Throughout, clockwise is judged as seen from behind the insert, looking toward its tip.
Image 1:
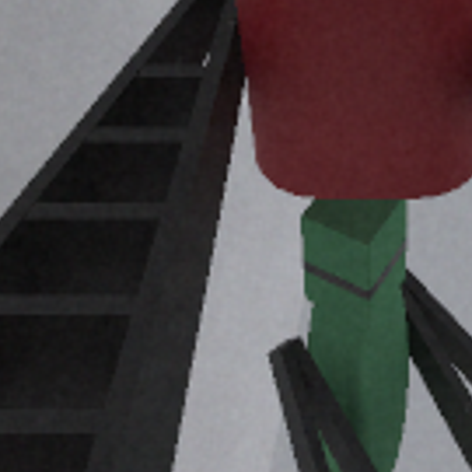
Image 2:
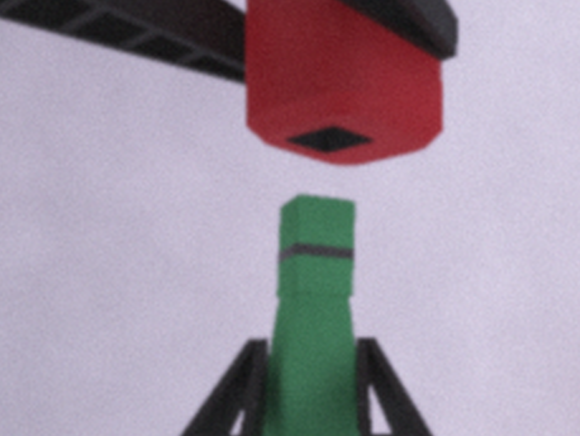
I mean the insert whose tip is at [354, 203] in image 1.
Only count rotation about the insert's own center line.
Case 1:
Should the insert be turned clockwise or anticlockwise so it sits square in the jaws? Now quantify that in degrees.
22.4° anticlockwise

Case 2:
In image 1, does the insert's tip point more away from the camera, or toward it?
Toward

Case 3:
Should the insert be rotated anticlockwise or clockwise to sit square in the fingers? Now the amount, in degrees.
22.4° anticlockwise
